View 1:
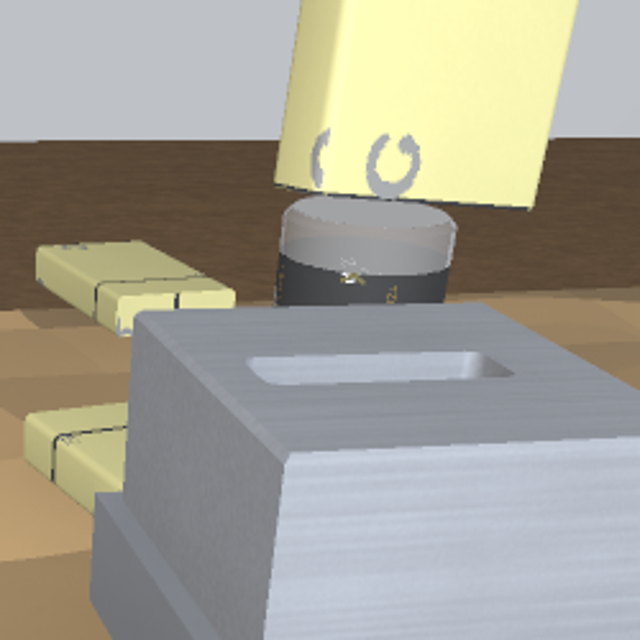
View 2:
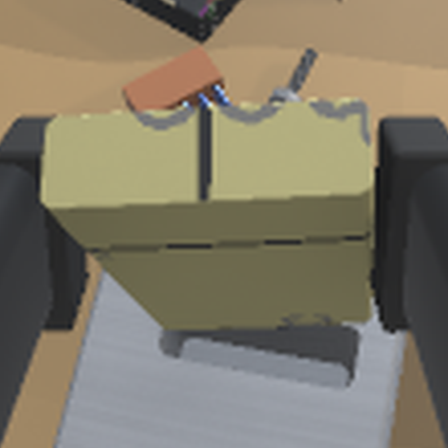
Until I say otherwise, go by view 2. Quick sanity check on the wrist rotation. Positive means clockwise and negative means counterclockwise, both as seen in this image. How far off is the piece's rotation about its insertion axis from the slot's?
-12°

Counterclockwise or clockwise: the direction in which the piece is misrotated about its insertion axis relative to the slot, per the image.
counterclockwise

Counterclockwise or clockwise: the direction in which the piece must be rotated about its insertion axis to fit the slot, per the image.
clockwise

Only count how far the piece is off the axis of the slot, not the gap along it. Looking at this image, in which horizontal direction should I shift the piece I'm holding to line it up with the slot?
To the left.

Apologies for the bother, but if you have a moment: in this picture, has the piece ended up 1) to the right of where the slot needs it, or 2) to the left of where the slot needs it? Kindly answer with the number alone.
1

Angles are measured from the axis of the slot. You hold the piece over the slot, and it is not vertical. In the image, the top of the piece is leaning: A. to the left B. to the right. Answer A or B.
A

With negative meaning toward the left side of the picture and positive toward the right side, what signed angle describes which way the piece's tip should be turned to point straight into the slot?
-6°

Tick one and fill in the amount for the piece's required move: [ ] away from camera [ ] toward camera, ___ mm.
Toward camera, 1.7 mm

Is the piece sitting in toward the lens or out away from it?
out

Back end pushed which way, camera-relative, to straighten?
Away from the camera.

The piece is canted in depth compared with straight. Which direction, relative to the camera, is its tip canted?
Away from the camera

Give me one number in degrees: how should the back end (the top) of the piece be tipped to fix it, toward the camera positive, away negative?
-4°
